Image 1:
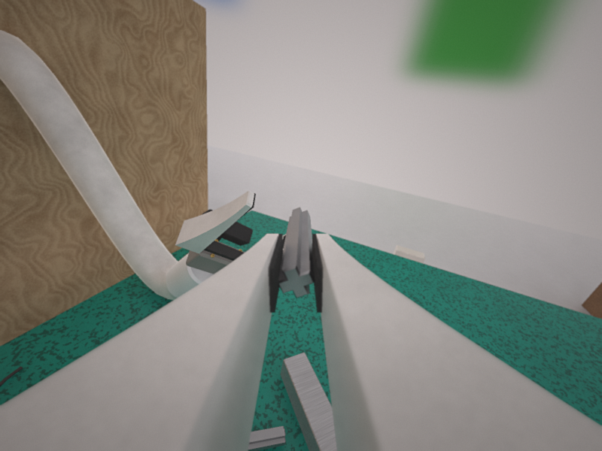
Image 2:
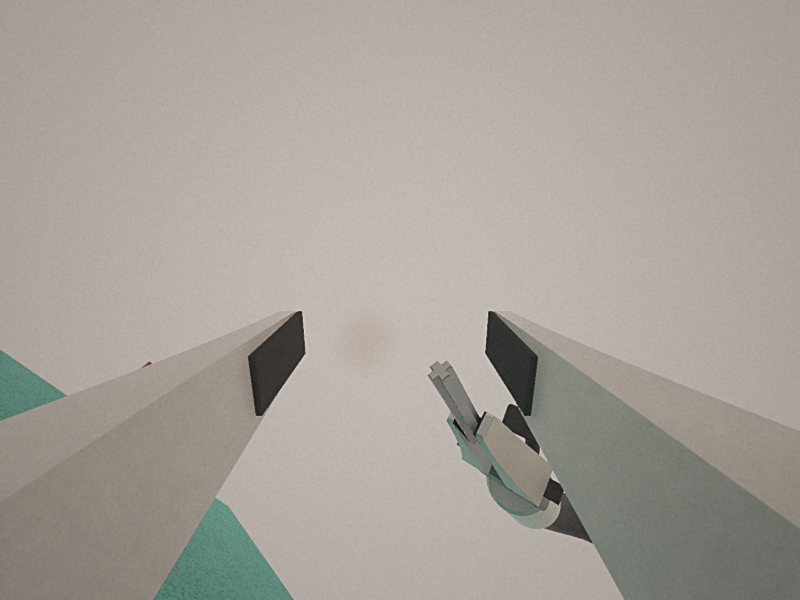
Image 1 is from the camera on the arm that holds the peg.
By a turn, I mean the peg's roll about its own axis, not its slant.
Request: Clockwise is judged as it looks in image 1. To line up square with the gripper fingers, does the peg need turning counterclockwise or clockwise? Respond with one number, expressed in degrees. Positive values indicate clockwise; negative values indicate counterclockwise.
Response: 22.2
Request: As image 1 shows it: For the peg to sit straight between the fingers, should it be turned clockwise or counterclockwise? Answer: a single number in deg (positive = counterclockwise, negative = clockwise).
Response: -22.2
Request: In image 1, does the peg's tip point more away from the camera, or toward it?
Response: Away
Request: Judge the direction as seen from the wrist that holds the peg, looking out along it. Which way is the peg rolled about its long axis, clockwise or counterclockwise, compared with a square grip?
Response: Counterclockwise
